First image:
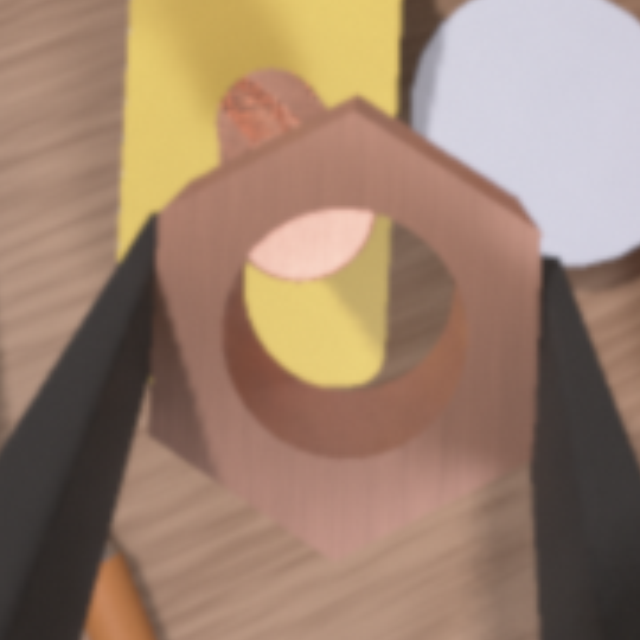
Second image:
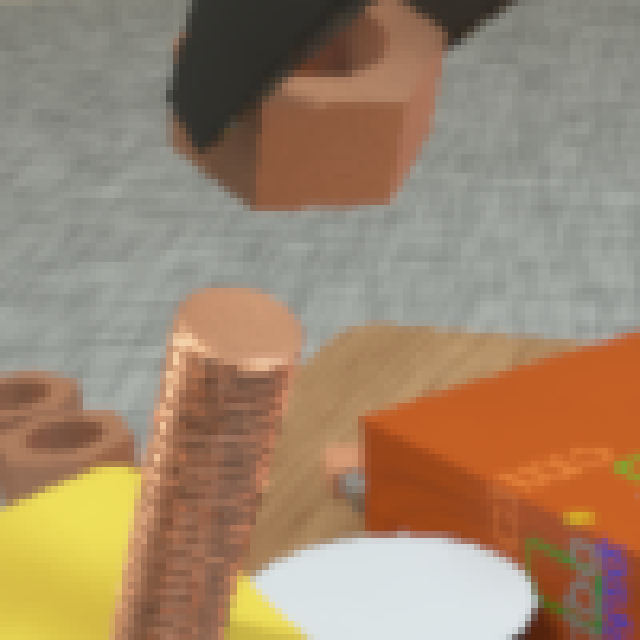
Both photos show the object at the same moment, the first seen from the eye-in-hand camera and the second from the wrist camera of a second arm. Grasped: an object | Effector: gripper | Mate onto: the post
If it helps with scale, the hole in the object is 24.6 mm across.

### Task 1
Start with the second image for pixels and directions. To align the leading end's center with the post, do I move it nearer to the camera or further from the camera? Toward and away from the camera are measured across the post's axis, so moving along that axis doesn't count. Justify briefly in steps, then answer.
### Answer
The second image: leading end at (300, 139), post at (241, 323)
The first image: leading end at (349, 283), post at (301, 206)
Let g be the gap along the axis, d the offset away from the second image's camera, and s the offset to the right in the second image
s ≈ 1.8 mm
In the second image it looks 32.0 mm out along the axis: 0.81 g + 0.59 d = 32.0
In the first image it looks 2.1 mm across the axis (right is positive): 0.95 d + 0.32 s = 2.1
Solving: g = 38.3 mm, d = 1.6 mm
Answer: nearer
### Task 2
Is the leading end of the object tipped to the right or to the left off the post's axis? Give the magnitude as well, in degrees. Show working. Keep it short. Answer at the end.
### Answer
Leading end at (300, 139)
10 mm back along its center line: (306, 89)
If it were straight, that would be at (315, 88)
The difference has a component of 7.9 px to the left
At about 6.12 px/mm, that's 7.9 / 6.12 = 1.3 mm
Its tail end leans asin(1.3 / 10) = 7° that way, so its leading end points to the right
Answer: 7° right
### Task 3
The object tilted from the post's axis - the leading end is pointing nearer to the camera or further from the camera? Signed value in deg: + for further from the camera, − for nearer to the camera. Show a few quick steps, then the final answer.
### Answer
If it were straight, the object would be seen about 59° from end-on
It's seen about 55° from end-on
Its tail end leans 59 - 55 = 4° nearer to the camera, so its leading end points further from the camera
Answer: +4
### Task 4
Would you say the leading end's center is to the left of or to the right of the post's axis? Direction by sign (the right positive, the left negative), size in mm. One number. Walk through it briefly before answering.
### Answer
Leading end at (300, 139), post at (241, 323)
Gap along the axis ≈ 38.5 mm
Pushed straight on, it lands at (252, 321)
Its miss has a component of 10.1 px to the right
Scale that way ≈ 5.62 px/mm
Offset = 10.1 / 5.62 = 1.8 mm
Answer: +1.8
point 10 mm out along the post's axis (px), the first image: (307, 222)
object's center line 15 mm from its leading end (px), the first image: (345, 318)
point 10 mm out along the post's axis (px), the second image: (252, 278)
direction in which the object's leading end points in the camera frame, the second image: [-0.22, 0.64, 0.74]
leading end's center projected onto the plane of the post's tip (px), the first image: (317, 208)
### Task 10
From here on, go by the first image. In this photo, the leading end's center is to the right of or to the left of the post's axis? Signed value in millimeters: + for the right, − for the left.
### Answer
+2.4
